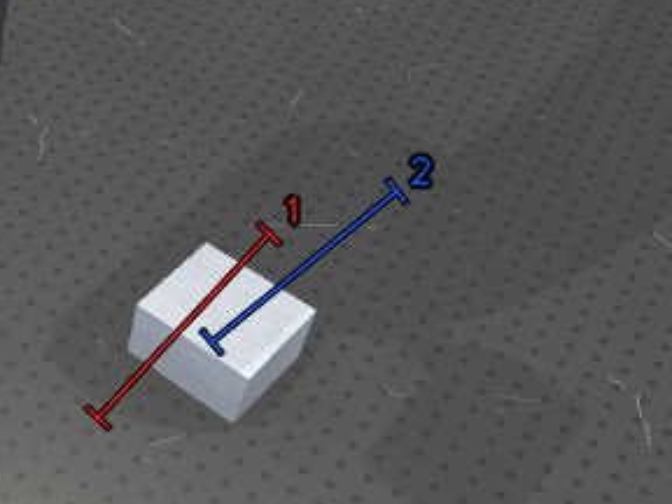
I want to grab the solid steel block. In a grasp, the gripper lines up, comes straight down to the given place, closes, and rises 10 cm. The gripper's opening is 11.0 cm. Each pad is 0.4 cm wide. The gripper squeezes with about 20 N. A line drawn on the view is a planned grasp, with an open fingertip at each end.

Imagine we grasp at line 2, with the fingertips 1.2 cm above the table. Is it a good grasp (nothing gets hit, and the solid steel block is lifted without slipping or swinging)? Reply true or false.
false
